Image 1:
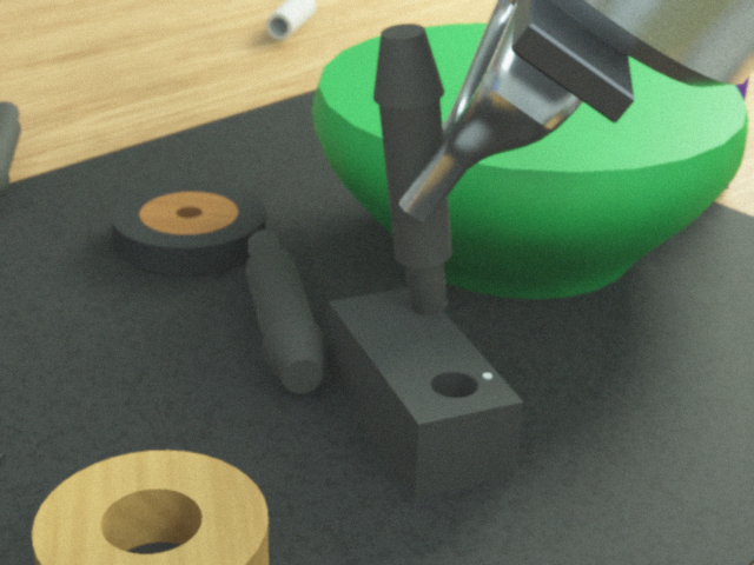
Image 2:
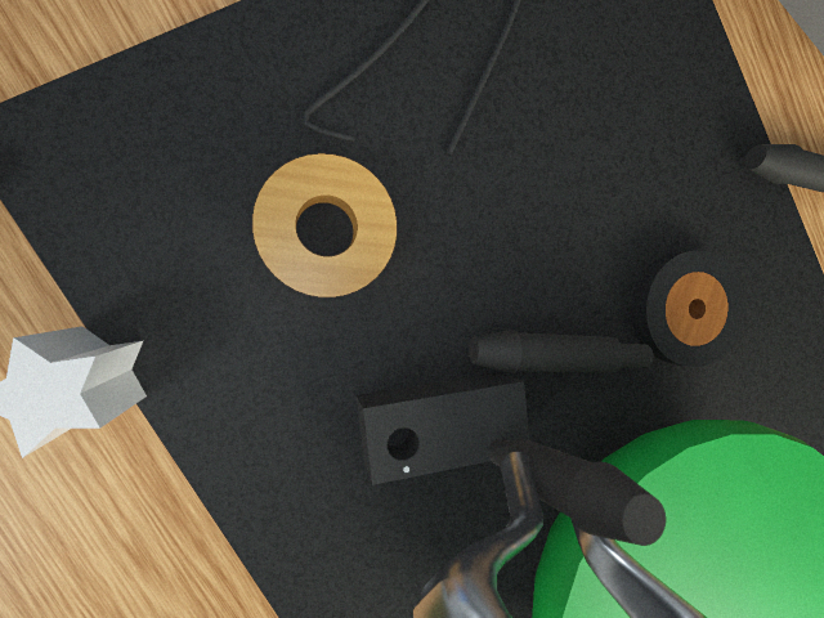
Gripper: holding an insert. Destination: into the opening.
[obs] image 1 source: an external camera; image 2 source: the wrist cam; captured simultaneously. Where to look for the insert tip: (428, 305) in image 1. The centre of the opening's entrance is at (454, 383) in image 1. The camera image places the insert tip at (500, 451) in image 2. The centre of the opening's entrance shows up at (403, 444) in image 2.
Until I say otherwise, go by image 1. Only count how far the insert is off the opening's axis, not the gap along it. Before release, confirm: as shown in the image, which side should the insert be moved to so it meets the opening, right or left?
Right
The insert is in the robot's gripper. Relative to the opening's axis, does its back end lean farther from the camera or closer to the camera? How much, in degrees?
Closer, 3 deg
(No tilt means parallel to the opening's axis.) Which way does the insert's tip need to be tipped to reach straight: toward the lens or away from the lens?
Toward the lens, by 3°.
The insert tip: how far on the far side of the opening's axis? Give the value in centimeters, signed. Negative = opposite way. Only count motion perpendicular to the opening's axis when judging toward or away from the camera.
3.3
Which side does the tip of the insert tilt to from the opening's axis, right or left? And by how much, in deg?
Right, 7 deg
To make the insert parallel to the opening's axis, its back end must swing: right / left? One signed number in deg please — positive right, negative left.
7
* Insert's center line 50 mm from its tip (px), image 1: (411, 119)
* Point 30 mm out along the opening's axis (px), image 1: (462, 265)
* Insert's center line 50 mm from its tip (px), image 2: (584, 491)
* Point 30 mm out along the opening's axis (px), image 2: (426, 479)
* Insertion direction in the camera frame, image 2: [-0.22, -0.04, 0.97]
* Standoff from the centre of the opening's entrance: 0.1 cm
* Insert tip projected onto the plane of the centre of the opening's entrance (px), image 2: (499, 450)
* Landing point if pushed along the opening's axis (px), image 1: (428, 308)
